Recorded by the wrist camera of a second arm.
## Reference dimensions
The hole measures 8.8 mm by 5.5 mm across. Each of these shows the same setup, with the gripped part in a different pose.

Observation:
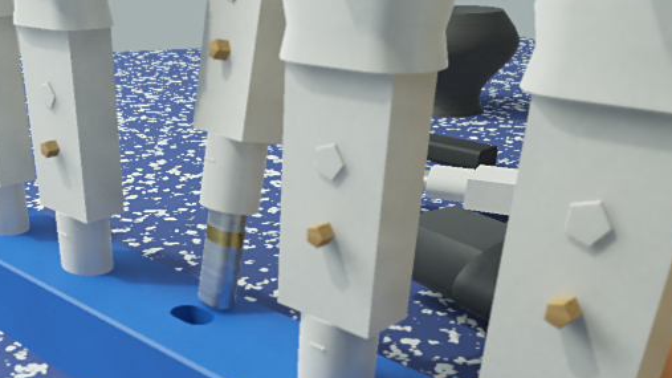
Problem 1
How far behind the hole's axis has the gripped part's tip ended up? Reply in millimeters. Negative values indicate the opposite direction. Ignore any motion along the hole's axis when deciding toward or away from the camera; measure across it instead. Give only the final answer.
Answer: +3.4
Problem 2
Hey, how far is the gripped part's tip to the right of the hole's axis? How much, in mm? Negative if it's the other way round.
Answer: +4.1
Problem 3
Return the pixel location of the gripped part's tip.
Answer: [216, 302]
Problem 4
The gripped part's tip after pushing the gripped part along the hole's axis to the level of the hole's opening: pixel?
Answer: [216, 305]

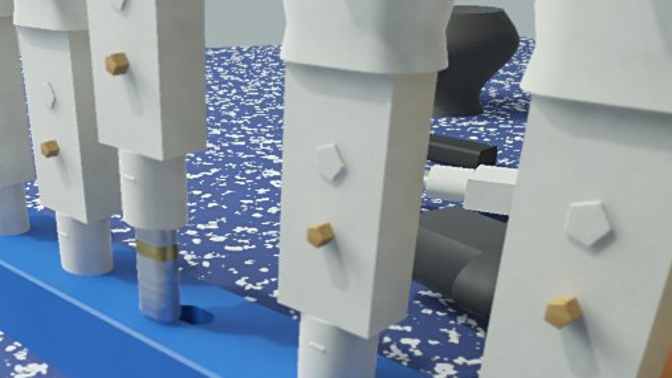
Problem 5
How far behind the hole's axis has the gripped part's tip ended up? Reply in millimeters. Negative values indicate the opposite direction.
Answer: -0.5
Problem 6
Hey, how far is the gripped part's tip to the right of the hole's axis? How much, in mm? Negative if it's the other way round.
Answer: -5.3
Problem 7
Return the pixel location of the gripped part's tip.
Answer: [160, 313]
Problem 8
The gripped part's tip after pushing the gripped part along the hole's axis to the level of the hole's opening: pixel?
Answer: [160, 317]

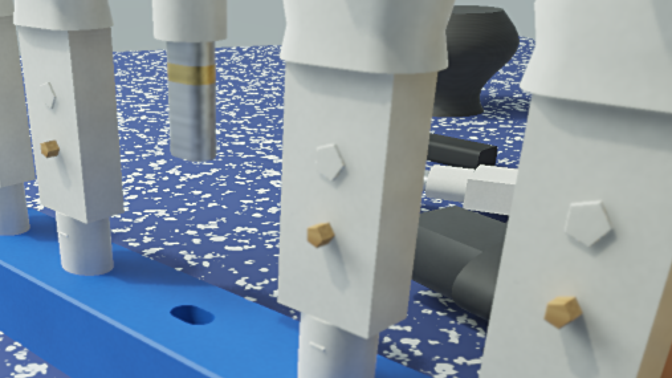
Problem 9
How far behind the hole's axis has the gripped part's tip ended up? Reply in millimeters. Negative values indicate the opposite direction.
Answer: -1.6
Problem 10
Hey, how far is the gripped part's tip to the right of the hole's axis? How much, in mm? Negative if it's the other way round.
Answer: +0.9
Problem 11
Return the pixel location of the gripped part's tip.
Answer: [193, 156]
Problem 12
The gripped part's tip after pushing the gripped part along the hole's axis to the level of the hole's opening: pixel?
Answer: [197, 318]

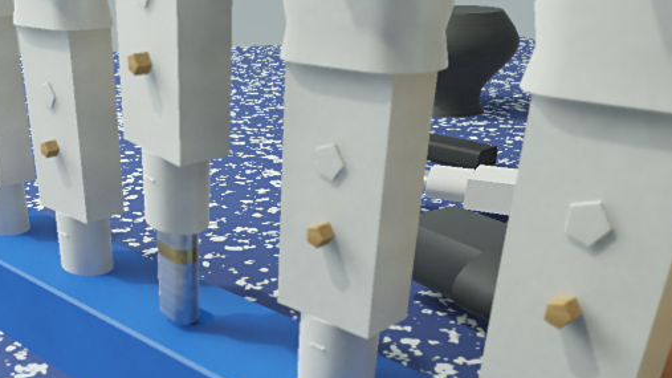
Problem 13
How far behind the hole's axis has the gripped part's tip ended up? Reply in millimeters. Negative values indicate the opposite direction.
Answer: -2.5
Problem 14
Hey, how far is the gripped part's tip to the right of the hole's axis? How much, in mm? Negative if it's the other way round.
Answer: -2.1
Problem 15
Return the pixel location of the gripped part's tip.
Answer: [179, 313]
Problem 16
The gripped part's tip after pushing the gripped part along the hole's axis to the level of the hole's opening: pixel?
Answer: [179, 321]

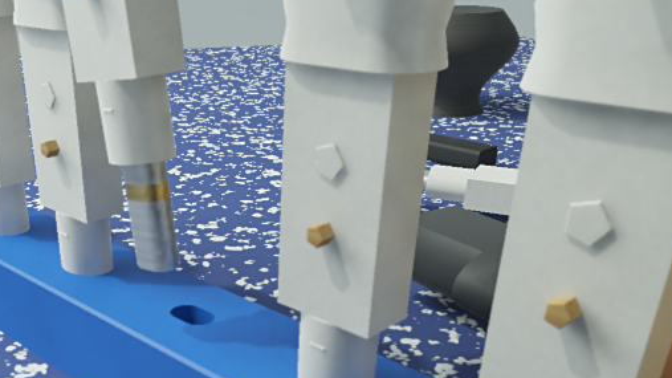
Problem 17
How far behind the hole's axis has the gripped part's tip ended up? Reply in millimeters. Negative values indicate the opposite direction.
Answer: -5.4
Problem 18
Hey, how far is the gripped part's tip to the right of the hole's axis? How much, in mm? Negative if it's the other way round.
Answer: -5.1
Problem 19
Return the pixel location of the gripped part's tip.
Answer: [159, 266]
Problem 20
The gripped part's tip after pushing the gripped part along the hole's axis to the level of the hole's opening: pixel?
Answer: [162, 330]

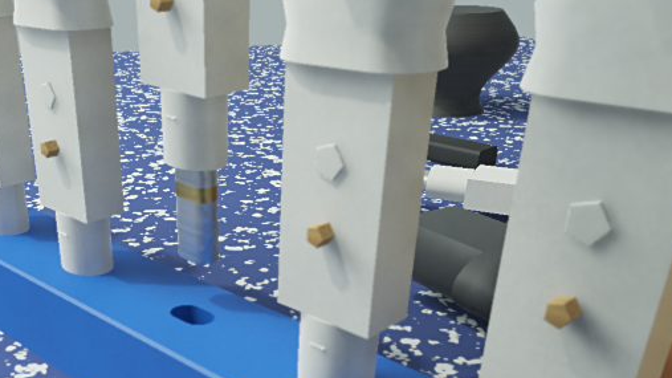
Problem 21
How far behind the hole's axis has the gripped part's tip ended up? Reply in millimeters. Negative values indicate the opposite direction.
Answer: +5.3
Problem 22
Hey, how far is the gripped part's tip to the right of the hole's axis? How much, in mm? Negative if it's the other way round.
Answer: +1.3
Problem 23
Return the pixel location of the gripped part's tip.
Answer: [198, 256]
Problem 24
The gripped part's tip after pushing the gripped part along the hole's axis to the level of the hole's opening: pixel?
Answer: [199, 301]

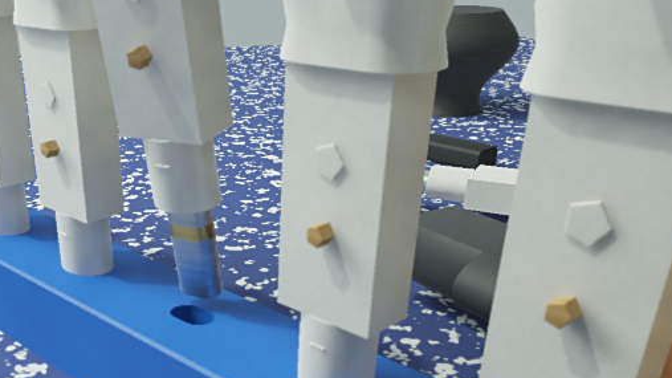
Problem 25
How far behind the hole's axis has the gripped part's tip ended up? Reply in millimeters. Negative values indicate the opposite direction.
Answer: +3.9
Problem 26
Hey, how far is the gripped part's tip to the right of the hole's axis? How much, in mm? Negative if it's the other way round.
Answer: +1.8
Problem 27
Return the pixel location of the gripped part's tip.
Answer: [202, 290]
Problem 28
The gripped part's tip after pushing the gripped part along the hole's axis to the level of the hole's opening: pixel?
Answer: [202, 304]
